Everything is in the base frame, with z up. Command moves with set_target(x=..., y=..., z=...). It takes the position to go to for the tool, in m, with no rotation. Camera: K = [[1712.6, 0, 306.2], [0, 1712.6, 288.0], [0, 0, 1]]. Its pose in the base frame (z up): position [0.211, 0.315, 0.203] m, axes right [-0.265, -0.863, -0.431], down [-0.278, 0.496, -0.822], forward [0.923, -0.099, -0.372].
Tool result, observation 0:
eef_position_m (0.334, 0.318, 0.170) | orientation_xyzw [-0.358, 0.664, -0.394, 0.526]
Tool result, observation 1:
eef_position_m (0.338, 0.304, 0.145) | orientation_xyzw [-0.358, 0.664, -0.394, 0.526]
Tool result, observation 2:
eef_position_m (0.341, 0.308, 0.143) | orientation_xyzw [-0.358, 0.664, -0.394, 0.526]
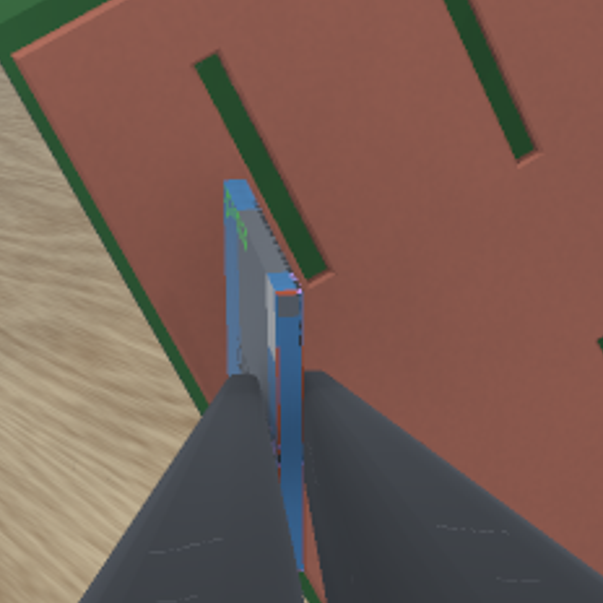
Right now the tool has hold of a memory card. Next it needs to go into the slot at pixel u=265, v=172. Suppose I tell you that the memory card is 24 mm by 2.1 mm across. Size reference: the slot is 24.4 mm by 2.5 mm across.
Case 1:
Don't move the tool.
set_target(x=0.341, y=0.308, z=0.143)
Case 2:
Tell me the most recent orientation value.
[-0.358, 0.664, -0.394, 0.526]
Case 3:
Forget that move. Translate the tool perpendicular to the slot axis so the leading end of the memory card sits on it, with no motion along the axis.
set_target(x=0.341, y=0.300, z=0.153)
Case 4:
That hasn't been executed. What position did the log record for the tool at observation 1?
(0.338, 0.304, 0.145)
